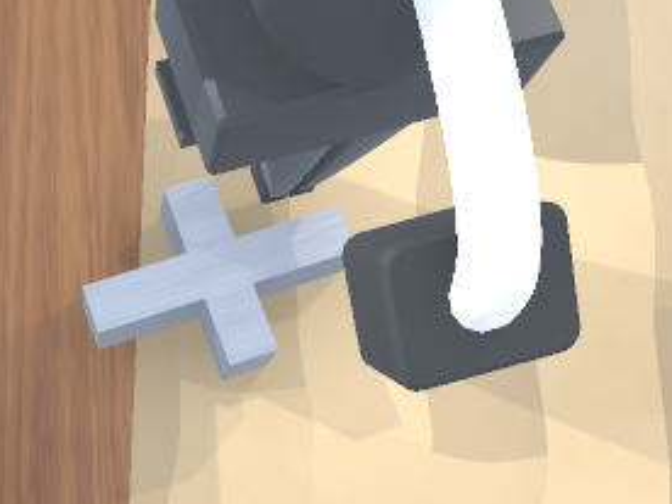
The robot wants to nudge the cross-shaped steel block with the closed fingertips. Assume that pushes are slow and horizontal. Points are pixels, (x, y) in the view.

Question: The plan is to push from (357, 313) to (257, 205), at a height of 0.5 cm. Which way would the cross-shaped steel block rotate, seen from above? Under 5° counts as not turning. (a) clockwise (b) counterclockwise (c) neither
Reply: b
